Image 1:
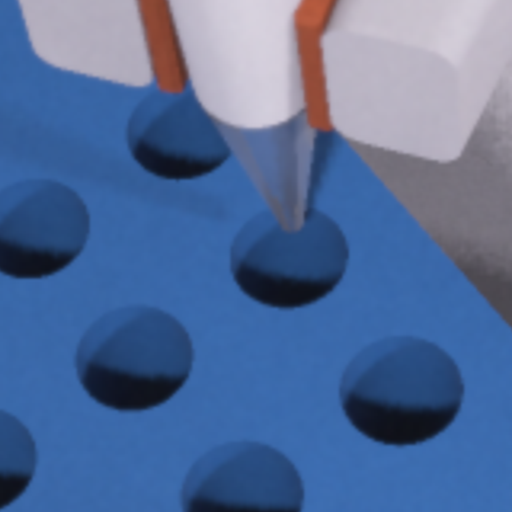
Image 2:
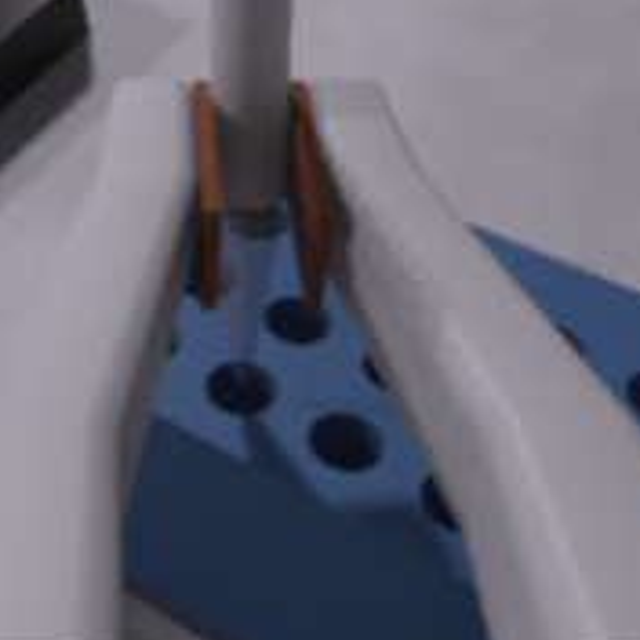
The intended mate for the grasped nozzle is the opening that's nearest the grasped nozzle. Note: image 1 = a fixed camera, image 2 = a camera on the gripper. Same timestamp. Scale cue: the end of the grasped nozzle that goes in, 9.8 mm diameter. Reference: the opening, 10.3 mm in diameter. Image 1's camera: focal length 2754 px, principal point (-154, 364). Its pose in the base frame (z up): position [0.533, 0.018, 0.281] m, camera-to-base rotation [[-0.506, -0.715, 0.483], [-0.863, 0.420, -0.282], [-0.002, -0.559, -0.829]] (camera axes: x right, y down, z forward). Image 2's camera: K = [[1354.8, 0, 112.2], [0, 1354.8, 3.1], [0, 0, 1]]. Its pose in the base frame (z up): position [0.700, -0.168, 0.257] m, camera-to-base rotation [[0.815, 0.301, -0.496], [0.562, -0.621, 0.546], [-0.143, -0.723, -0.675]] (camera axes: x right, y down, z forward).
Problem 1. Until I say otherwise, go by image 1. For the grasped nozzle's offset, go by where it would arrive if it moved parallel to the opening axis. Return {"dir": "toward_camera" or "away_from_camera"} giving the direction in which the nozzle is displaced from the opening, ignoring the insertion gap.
{"dir": "away_from_camera"}
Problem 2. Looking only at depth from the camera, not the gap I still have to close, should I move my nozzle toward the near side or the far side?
Toward the near side.
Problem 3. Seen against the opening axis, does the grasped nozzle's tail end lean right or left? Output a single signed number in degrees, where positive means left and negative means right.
2
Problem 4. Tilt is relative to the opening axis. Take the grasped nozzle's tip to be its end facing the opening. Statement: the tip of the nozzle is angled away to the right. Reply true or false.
true
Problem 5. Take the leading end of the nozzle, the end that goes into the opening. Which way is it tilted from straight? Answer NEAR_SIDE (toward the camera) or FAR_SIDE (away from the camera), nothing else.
FAR_SIDE
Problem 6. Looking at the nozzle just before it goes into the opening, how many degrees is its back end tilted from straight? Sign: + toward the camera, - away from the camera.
+6°
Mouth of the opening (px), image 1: (288, 256)
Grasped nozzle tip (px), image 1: (291, 222)
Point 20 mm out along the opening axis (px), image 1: (270, 139)
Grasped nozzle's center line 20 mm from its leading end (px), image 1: (270, 126)
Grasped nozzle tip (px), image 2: (243, 378)
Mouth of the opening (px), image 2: (241, 388)
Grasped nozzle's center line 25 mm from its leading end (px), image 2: (246, 227)
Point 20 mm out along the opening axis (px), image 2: (248, 281)
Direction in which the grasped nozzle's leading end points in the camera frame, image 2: [0.02, 0.91, 0.42]
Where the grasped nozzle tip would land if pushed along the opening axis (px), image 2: (241, 396)
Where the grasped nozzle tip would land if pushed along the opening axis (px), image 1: (294, 241)
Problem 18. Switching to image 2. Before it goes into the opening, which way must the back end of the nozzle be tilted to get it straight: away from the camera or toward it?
The back end must be tilted 6° toward the camera.
